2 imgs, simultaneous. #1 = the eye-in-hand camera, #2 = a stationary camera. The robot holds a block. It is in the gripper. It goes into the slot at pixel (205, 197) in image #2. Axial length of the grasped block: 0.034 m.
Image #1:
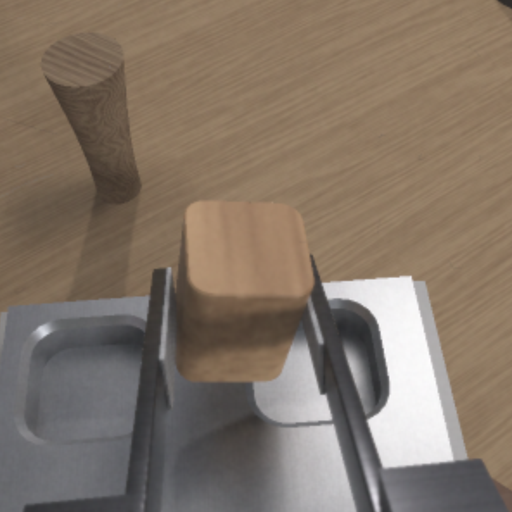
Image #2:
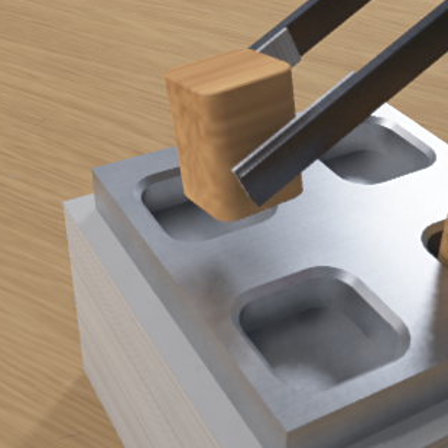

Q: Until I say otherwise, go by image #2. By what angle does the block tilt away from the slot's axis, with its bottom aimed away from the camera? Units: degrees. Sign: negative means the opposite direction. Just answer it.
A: -8
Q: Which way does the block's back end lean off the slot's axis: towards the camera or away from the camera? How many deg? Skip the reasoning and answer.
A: away, 8°
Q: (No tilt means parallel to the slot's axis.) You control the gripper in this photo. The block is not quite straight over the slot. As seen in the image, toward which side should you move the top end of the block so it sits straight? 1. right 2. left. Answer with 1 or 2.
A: 1
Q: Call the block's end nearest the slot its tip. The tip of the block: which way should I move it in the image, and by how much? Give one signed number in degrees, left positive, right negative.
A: 8°
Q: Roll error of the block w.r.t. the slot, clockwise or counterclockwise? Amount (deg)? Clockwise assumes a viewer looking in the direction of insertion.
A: counterclockwise, 1°
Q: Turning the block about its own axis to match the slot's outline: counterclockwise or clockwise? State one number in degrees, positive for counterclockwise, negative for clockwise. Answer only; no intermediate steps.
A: -1
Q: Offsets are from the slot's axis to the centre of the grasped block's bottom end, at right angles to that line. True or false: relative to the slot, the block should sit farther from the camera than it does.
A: True
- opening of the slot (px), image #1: [314, 359]
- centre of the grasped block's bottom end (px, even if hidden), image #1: [227, 337]
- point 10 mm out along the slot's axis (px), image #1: [316, 340]
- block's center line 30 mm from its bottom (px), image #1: [245, 256]
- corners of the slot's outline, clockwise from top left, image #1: [247, 311], [367, 302], [387, 412], [256, 422]
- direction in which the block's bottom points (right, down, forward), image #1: [-0.15, 0.58, 0.80]
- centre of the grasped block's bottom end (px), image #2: [243, 192]
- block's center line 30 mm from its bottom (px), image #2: [228, 82]
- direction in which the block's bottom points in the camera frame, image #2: [0.13, 0.89, 0.44]
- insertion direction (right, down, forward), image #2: [0.00, 0.82, 0.57]
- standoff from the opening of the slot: 15 mm
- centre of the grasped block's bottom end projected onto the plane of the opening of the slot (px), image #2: [241, 238]
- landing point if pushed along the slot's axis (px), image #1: [230, 365]
